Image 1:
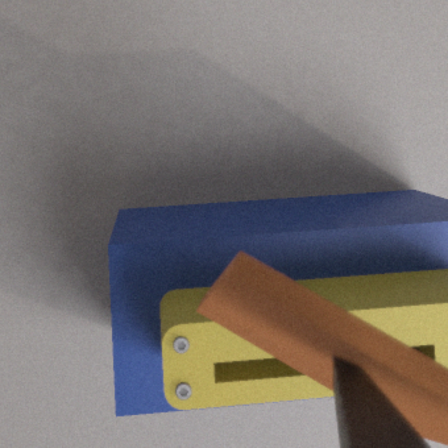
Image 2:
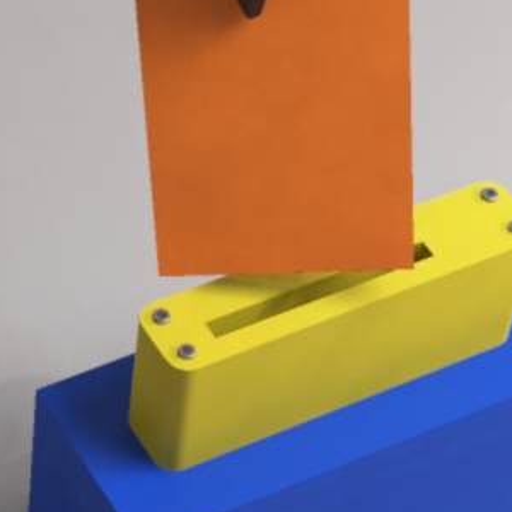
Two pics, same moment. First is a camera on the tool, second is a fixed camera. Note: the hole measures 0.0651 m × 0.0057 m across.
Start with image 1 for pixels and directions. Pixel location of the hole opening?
[326, 363]

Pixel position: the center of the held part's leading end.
[299, 362]

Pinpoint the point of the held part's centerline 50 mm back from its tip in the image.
[343, 365]

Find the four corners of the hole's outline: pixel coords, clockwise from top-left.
[213, 362], [434, 344], [435, 364], [214, 383]

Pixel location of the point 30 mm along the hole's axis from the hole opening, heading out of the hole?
[355, 405]

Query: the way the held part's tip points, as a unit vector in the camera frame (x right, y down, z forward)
[-0.06, 0.38, 0.92]

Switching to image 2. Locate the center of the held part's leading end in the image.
[285, 269]

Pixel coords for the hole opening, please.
[320, 288]

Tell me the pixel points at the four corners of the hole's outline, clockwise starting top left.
[204, 322], [422, 241], [434, 255], [215, 338]

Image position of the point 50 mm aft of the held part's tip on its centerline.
[276, 91]

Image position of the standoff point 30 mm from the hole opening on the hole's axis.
[336, 206]

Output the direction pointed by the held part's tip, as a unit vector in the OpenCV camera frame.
[0.10, 0.82, 0.56]

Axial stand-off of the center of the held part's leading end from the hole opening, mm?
8 mm

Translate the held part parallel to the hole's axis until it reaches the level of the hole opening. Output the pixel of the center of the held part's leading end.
[282, 290]

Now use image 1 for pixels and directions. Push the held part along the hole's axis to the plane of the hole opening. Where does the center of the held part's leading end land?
[293, 353]

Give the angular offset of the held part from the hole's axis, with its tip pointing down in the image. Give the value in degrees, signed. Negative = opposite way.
+18

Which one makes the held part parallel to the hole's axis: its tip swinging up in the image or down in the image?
Up

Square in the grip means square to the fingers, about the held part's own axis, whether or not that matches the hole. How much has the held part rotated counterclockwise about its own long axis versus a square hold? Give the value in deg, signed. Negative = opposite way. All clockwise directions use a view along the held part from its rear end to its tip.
-32

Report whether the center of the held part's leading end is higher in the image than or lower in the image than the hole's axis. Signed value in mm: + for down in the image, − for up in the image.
-3

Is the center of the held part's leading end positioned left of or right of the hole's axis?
Left

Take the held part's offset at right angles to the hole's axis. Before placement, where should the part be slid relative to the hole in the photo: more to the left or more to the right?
It should be slid more to the right.

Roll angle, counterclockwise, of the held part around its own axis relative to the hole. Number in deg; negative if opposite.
-33

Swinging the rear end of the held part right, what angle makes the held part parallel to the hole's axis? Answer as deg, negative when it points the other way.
+1

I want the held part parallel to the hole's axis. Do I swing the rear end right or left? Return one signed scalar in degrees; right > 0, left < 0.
+1

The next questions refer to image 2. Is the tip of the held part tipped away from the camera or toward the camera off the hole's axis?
Toward

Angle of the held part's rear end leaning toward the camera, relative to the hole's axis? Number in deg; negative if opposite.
-15
